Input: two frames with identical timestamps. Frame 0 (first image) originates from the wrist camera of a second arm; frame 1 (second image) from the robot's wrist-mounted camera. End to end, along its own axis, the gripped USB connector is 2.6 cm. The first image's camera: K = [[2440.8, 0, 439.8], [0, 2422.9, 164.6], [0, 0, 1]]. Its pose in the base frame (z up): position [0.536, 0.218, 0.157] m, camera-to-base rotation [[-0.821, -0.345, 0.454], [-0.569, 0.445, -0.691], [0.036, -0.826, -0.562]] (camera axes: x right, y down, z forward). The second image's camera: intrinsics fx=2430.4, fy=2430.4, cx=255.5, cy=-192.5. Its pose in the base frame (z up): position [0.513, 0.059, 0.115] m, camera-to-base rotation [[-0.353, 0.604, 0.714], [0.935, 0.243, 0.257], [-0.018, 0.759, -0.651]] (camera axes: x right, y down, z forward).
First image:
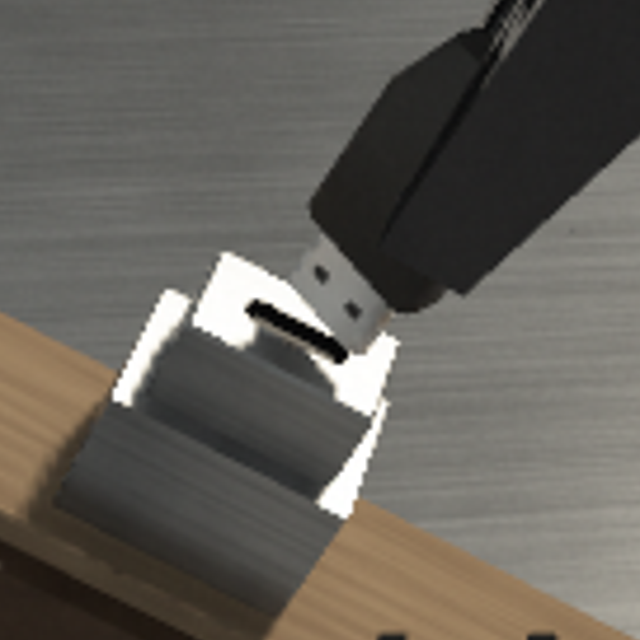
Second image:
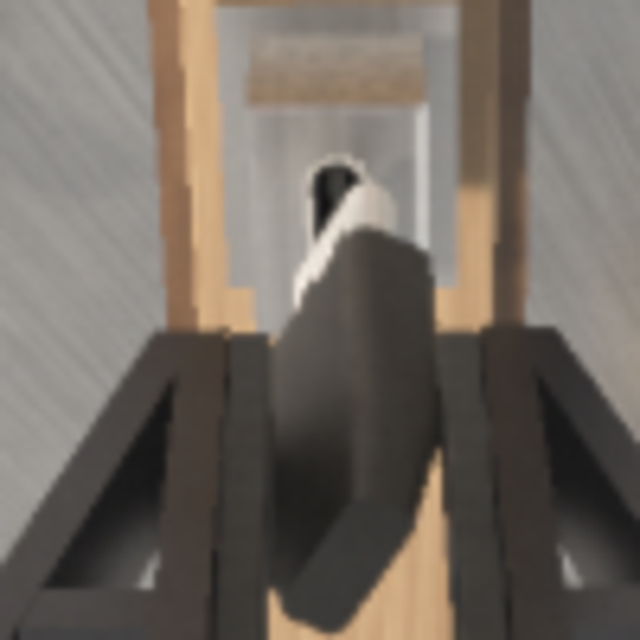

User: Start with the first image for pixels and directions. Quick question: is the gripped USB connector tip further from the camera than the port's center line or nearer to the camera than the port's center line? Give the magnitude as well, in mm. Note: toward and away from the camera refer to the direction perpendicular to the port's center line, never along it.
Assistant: 0.2 mm nearer
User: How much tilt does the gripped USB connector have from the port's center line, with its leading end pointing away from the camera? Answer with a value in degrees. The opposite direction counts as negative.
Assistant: 0
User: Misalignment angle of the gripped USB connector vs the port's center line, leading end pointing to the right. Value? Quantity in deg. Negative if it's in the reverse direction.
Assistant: -2
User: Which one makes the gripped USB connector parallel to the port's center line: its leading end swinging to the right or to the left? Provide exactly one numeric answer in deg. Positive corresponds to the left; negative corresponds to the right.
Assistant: -2
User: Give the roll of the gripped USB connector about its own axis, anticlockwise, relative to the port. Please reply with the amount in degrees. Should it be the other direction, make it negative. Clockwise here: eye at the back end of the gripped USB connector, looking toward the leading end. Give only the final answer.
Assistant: -30
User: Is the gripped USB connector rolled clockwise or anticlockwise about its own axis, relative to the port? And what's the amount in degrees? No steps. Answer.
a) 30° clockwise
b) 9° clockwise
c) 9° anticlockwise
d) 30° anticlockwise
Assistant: a
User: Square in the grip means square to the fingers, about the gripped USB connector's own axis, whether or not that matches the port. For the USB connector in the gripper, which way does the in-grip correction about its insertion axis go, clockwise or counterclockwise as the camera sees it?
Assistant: counterclockwise
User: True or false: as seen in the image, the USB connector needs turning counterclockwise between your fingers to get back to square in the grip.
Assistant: True
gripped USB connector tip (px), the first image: (327, 316)
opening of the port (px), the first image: (297, 332)
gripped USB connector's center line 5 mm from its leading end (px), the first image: (358, 272)
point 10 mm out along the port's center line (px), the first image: (353, 242)
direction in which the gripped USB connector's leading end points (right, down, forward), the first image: [-0.47, 0.67, 0.58]
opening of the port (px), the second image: (338, 228)
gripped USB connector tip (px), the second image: (343, 241)
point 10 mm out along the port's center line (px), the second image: (337, 339)
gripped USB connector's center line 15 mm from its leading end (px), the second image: (345, 409)
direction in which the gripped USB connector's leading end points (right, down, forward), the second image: [0.03, -0.38, 0.92]
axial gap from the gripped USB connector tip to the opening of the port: 3.0 mm
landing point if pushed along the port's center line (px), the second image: (343, 209)
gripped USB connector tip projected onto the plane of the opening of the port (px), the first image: (310, 342)
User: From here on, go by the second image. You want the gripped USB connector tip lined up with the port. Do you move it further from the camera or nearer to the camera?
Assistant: further
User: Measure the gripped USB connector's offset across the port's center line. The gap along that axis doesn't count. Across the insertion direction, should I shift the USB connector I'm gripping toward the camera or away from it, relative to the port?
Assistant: I should shift it away from the camera.
